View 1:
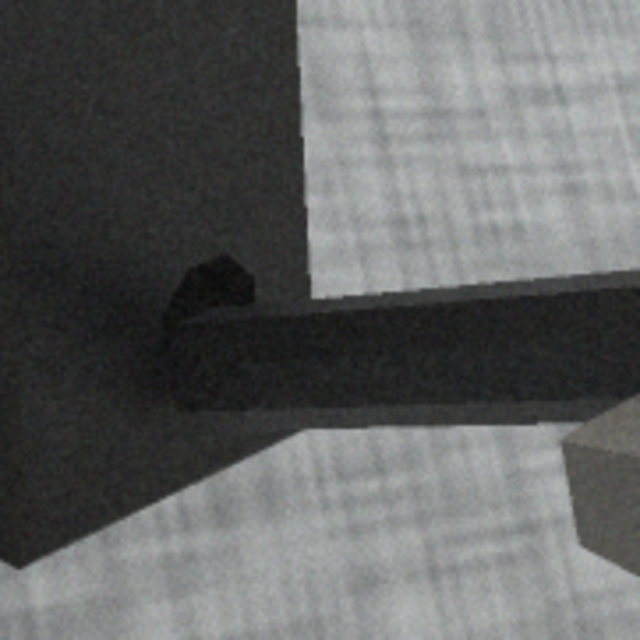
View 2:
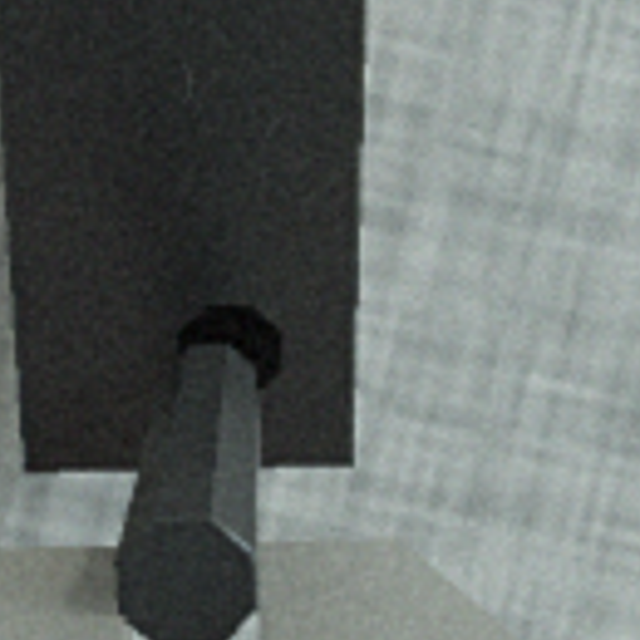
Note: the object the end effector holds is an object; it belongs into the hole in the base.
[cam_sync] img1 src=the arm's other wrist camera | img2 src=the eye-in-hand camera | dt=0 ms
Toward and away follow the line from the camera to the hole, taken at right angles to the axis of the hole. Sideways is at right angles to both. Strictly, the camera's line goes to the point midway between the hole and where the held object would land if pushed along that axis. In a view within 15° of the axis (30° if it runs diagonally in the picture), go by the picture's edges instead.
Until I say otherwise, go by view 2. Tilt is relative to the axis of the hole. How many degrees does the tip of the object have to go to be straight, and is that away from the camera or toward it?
18.7°, toward the camera
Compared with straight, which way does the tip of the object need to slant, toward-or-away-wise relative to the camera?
Toward the camera
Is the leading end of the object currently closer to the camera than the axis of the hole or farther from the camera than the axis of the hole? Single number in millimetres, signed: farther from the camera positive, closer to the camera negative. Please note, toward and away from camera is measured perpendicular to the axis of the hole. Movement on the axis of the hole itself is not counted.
+2.3
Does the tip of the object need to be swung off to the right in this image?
No.
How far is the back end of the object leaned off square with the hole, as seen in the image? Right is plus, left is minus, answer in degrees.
-1.6°
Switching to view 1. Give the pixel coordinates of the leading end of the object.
(210, 369)
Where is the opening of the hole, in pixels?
(210, 320)
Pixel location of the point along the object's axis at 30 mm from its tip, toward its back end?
(586, 348)
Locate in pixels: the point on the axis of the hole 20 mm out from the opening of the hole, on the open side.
(471, 413)
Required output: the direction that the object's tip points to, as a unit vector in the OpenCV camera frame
[-0.59, 0.21, 0.78]
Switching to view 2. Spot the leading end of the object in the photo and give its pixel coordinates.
(211, 390)
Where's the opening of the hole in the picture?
(229, 352)
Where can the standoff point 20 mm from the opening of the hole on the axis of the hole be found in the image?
(238, 507)
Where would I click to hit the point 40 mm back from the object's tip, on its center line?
(191, 543)
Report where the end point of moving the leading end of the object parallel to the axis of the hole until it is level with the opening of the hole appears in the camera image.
(210, 381)
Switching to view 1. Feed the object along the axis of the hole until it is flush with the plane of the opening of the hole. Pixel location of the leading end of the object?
(196, 364)
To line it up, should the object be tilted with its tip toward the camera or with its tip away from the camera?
Tilt it 12.1° with its tip toward the camera.
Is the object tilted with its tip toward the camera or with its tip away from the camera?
It's tilted 12.1° with its tip away from the camera.
